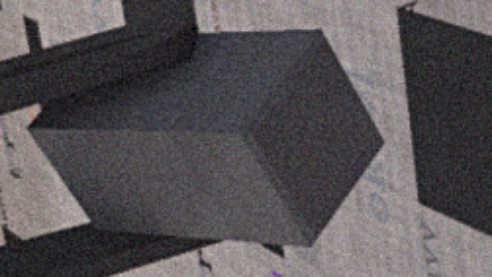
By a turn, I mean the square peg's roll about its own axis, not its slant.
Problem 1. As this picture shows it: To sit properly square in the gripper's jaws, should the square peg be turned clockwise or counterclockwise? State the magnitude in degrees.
14° clockwise
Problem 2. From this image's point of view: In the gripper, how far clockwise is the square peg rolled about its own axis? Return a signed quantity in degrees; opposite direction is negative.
-14
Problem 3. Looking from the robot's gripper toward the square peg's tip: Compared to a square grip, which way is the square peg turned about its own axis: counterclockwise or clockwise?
clockwise
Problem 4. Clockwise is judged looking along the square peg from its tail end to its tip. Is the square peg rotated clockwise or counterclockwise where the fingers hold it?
clockwise
